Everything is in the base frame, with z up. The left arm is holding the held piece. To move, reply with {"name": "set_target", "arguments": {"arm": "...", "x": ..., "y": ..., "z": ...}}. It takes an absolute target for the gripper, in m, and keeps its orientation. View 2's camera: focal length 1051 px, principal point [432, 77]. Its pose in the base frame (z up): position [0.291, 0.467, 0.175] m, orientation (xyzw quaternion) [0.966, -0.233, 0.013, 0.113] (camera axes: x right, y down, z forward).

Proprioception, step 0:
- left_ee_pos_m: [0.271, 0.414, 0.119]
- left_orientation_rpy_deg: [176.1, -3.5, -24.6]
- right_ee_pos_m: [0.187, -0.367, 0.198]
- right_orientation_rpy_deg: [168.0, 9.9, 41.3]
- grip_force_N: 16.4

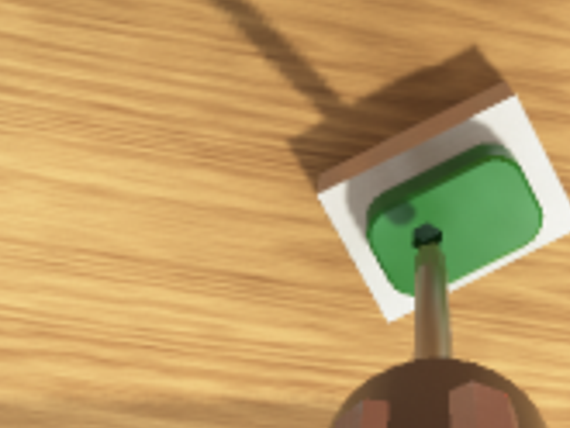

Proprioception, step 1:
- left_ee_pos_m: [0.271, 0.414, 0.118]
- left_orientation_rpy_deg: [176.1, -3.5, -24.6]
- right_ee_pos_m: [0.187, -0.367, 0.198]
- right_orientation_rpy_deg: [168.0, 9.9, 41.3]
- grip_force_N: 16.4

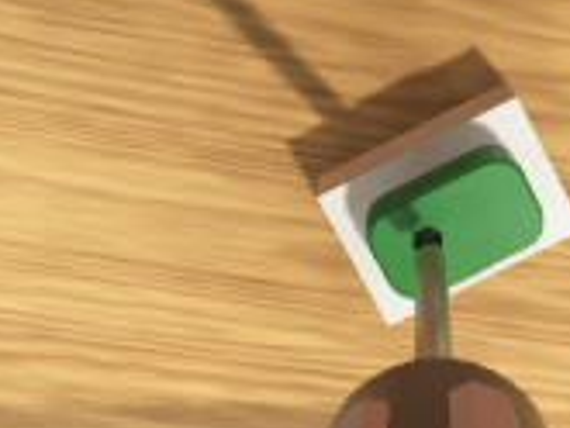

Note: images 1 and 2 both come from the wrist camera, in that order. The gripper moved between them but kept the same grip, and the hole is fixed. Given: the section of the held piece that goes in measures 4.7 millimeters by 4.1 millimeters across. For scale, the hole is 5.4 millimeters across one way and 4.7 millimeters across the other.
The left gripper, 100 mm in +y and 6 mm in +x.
{"name": "set_target", "arguments": {"arm": "left", "x": 0.277, "y": 0.514, "z": 0.118}}
